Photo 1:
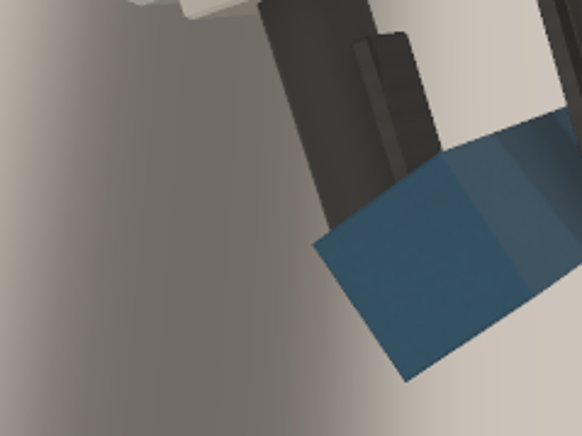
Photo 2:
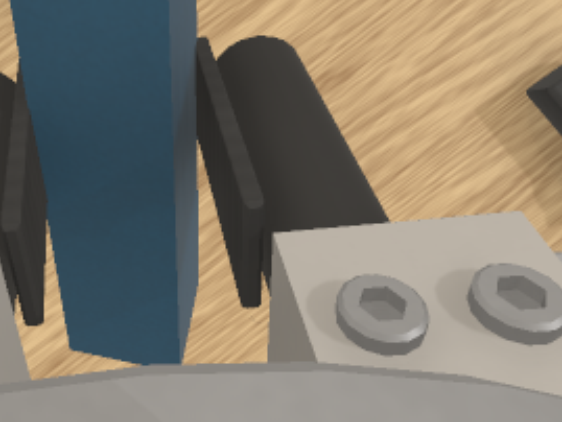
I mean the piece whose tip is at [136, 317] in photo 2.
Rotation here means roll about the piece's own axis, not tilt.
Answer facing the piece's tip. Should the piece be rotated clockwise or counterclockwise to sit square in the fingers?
Clockwise
